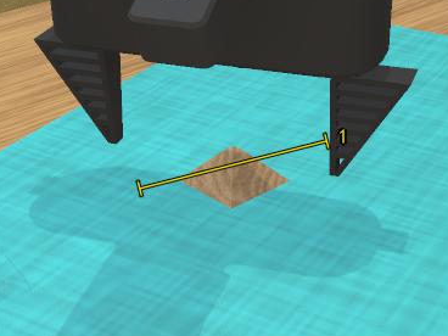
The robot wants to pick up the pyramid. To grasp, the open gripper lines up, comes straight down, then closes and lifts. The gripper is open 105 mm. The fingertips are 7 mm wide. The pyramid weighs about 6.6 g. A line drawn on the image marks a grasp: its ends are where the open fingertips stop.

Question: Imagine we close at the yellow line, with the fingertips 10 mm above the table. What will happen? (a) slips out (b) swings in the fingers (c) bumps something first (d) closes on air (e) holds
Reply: a
